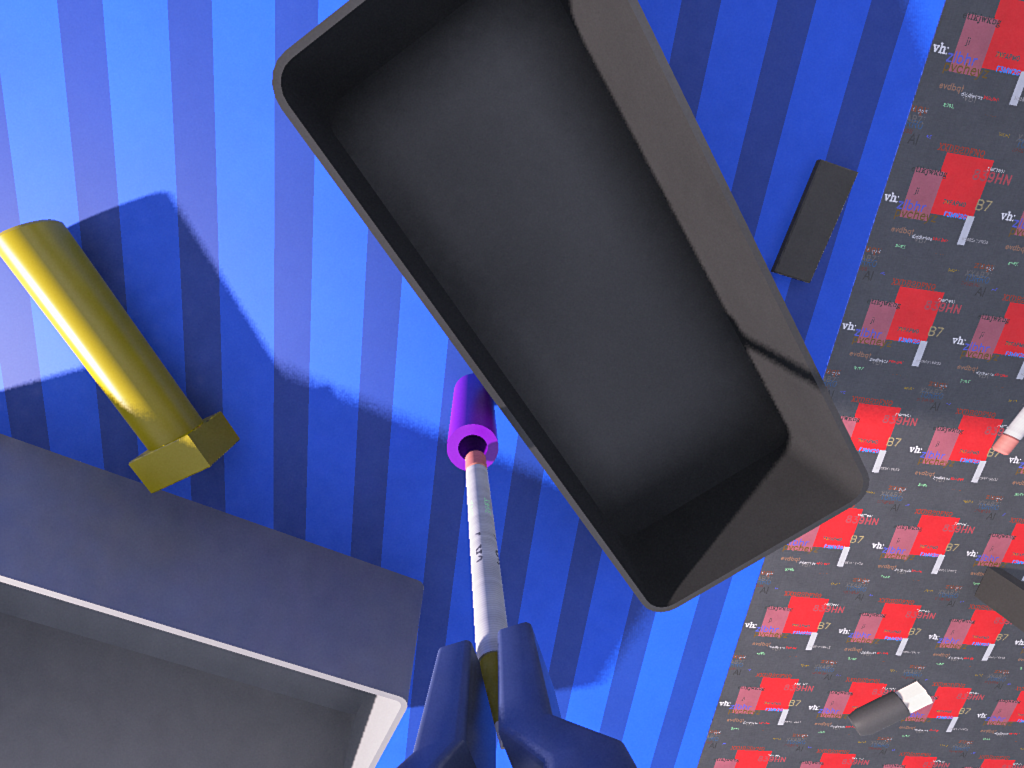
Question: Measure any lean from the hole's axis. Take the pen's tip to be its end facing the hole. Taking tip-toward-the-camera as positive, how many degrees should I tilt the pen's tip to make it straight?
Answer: -5.8 degrees
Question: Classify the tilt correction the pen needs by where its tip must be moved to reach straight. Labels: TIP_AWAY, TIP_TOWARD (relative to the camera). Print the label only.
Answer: TIP_AWAY
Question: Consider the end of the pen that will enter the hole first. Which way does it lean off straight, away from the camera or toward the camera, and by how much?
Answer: Toward the camera, 5.8°
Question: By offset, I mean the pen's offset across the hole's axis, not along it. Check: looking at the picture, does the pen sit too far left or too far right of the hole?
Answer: Too far right
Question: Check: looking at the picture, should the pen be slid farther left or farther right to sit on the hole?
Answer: Farther left
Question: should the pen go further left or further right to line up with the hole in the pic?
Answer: further left
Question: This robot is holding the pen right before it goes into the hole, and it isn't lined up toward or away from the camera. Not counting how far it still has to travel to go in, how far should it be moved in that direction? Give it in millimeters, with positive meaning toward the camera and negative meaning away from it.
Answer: +3 mm
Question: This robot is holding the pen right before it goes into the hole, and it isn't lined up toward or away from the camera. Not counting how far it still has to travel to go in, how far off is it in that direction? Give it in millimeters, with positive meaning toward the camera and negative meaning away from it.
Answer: -3 mm
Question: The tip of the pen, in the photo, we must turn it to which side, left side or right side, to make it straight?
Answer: right
